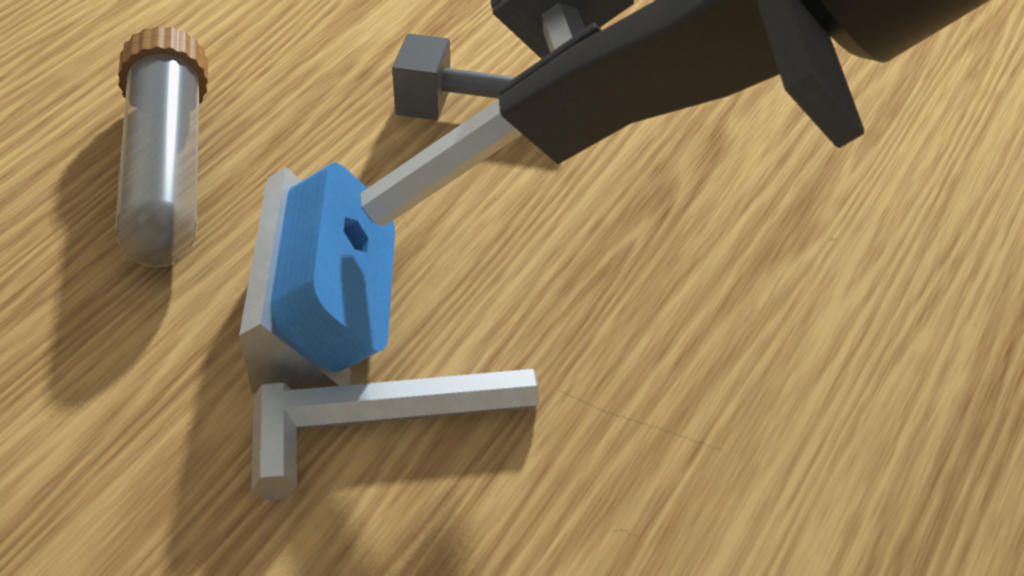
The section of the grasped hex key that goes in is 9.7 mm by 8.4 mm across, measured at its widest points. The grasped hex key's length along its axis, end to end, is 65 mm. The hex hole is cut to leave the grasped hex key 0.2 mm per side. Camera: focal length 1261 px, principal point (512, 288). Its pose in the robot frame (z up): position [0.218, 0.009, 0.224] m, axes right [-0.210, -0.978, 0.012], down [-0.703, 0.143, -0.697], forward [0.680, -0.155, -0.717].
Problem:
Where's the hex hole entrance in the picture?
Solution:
(356, 234)
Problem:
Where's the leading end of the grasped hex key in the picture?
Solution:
(370, 211)
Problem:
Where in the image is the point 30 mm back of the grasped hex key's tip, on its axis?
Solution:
(471, 143)
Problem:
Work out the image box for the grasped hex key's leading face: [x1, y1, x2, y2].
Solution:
[360, 197, 380, 225]
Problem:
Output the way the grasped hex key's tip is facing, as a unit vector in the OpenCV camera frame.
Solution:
[-0.81, 0.51, 0.30]
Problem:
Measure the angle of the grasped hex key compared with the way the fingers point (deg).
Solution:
10°
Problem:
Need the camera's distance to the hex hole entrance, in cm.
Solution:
30.7 cm
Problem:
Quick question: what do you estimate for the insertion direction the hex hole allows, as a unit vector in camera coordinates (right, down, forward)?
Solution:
[-0.82, 0.41, 0.40]
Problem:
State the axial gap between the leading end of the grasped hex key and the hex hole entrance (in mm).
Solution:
7.0 mm
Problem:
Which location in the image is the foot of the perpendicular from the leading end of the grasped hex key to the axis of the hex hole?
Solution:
(378, 222)
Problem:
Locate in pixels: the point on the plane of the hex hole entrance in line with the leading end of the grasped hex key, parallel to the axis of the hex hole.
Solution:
(347, 223)
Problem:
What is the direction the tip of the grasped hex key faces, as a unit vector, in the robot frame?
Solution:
[0.02, 0.82, -0.57]
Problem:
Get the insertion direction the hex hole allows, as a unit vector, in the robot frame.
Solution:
[0.16, 0.79, -0.59]
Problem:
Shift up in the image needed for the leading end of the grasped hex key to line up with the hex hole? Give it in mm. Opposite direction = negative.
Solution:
-3.3
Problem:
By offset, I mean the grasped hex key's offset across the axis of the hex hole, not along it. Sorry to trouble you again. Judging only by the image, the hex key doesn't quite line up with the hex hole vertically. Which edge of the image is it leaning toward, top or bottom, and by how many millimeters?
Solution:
Top, 3.3 mm
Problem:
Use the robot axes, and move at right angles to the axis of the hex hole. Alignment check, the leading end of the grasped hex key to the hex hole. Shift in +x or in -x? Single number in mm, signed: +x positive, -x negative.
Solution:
-1.5
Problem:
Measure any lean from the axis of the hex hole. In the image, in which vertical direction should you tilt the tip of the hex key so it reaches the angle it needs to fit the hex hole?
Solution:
Up
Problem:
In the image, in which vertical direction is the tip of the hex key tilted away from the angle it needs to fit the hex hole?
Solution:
Down
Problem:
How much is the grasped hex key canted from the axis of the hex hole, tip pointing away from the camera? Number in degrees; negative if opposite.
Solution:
-7
